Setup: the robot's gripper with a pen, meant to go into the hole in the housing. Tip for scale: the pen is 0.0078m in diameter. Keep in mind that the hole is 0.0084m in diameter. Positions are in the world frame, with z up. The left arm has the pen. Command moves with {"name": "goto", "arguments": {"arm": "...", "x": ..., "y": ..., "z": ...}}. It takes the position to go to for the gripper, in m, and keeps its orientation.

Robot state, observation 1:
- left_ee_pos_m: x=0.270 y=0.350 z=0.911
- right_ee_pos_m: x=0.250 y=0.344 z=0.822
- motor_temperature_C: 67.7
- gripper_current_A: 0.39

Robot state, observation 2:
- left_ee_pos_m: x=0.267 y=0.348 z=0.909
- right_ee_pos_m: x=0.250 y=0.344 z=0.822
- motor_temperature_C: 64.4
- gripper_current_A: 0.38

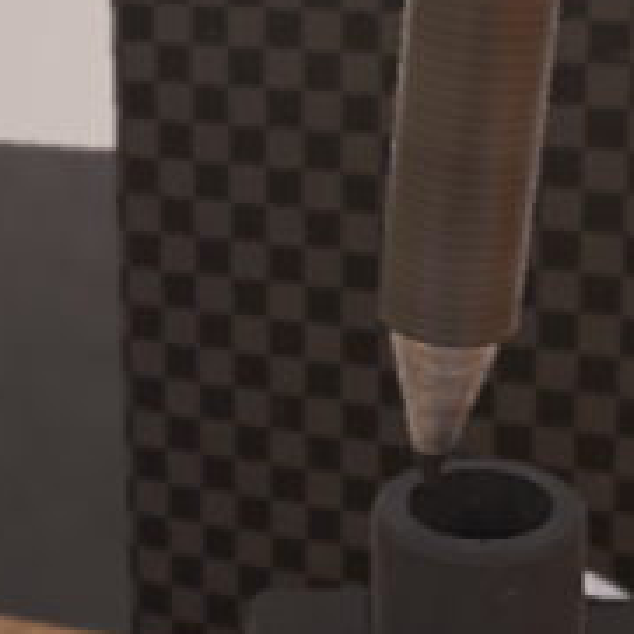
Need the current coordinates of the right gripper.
x=0.250 y=0.344 z=0.822
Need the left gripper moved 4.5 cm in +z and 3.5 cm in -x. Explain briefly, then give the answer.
Now at x=0.267 y=0.348 z=0.909
Move by x=-0.035 y=0.000 z=0.045
x: 0.267 - 0.035 = 0.232
y: 0.348 + 0.000 = 0.348
z: 0.909 + 0.045 = 0.954
Final answer: {"name": "goto", "arguments": {"arm": "left", "x": 0.232, "y": 0.348, "z": 0.954}}
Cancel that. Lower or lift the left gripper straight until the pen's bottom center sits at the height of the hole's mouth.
{"name": "goto", "arguments": {"arm": "left", "x": 0.267, "y": 0.348, "z": 0.909}}
